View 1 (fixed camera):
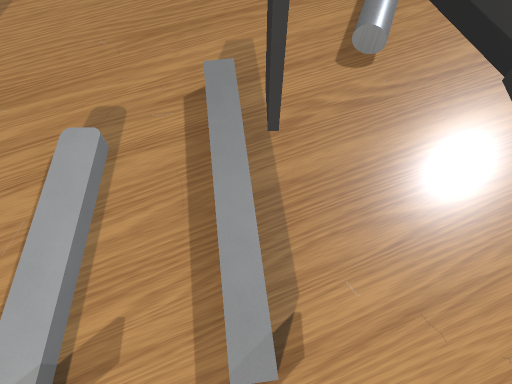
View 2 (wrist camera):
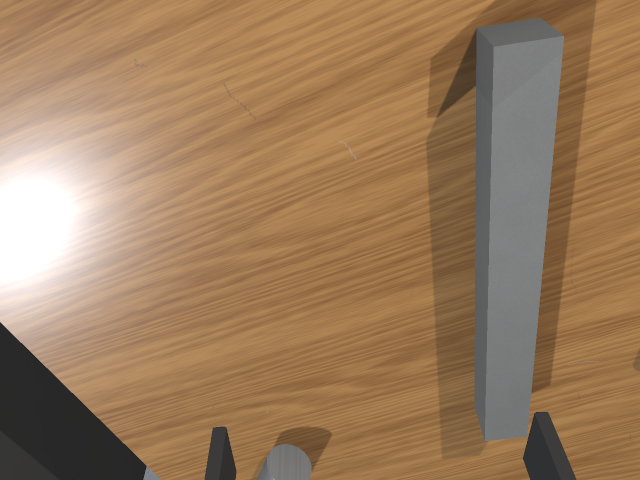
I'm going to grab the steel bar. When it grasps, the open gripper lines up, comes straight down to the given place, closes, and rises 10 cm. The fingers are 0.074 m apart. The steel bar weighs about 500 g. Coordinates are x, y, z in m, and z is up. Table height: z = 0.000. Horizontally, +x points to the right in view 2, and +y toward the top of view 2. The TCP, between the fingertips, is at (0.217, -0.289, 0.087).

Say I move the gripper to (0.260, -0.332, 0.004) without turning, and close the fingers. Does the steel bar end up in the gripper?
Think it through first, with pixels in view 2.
Open fingertips: (367, 335) and (546, 326)
Their height above the table: 0.004 m
Way in: clear.
The fingers overlap it by 0.015 m from their tips.
Width at the pads: 0.019 m
Once gripped, the pads press on it head-on.
Weight: about 500 g
Center of mass: (506, 272), 0.034 m horizontally from the middle of where it's gripped
The pads can hold that.
Answer: Yes.
